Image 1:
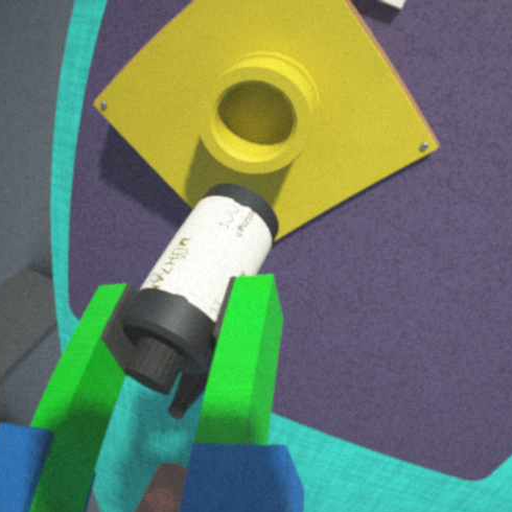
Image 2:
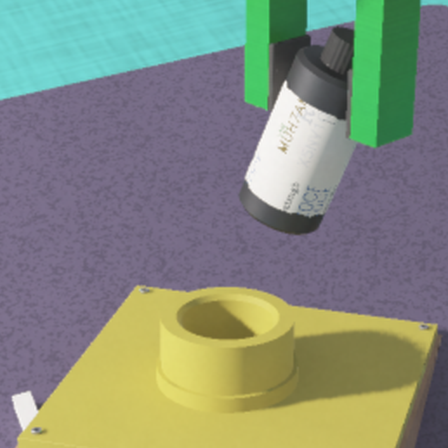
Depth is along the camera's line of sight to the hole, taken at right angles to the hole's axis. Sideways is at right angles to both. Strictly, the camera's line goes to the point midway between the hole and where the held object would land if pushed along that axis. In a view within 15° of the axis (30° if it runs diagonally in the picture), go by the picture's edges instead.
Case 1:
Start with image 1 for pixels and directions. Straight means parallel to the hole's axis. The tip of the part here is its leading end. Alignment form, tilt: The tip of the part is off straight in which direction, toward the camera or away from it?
The tip is off straight by 19° toward the camera.
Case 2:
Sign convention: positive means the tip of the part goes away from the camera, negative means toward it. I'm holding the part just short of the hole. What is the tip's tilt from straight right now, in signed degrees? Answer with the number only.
-19
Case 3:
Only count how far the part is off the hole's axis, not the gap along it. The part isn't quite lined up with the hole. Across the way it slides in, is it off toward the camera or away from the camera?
away
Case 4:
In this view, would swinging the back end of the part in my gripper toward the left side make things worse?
Yes
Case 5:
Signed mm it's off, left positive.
-13.3 mm
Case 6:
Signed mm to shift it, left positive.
13.3 mm
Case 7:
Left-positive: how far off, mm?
-13.3 mm
